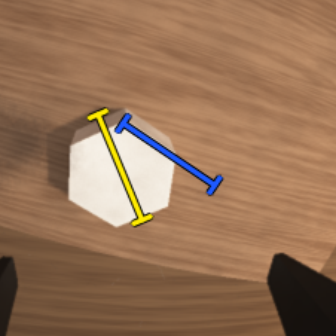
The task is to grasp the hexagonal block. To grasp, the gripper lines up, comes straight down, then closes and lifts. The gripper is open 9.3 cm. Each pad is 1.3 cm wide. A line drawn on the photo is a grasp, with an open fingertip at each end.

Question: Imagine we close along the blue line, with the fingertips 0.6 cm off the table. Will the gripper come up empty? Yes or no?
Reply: Yes
